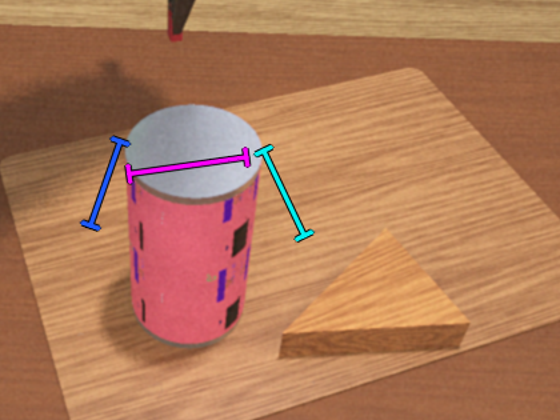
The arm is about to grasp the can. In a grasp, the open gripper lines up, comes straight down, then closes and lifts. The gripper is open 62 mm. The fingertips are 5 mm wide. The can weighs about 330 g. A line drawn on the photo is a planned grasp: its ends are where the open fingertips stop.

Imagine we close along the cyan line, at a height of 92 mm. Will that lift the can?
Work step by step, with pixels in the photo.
Open fingertips: (263, 150) and (304, 235)
Way in: clear.
Between the pads: nothing. They close 10 mm to the side of it.
Answer: No
